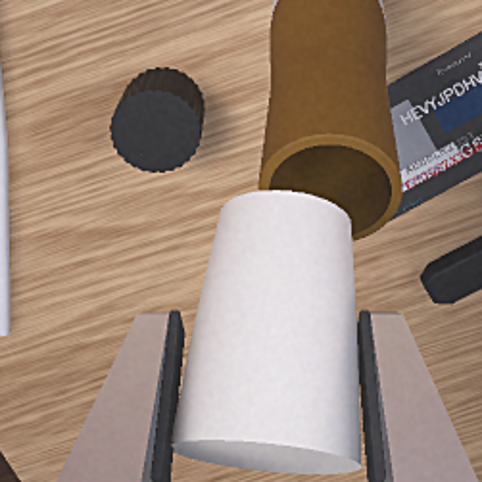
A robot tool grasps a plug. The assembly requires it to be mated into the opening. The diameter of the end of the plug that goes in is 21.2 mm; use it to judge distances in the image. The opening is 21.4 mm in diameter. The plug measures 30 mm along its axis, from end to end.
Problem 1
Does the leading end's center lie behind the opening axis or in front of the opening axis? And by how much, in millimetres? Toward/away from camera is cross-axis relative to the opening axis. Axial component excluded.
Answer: 9.8 mm in front
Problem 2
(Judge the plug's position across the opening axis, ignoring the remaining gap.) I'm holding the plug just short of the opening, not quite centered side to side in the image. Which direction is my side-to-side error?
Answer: Leftward.
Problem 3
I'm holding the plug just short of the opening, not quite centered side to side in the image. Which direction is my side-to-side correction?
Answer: Rightward.
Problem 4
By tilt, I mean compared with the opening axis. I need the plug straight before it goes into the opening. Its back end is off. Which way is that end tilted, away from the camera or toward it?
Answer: Away from the camera.
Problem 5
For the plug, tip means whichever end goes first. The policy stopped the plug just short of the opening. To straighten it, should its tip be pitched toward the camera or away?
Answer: Its tip should be pitched away from the camera.
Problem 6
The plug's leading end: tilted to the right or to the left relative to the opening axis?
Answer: right
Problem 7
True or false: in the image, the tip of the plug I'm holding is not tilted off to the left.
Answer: True
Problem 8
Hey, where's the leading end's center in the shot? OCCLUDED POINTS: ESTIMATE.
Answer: [285, 222]
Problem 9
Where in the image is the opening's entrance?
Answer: [329, 193]
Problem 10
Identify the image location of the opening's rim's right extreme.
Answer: [391, 195]
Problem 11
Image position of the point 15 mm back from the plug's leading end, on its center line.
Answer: [275, 328]
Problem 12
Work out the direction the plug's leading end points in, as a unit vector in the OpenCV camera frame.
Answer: [0.09, -0.79, 0.60]
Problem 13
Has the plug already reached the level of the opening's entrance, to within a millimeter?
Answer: no
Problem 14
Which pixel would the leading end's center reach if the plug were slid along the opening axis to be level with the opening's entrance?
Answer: [290, 147]
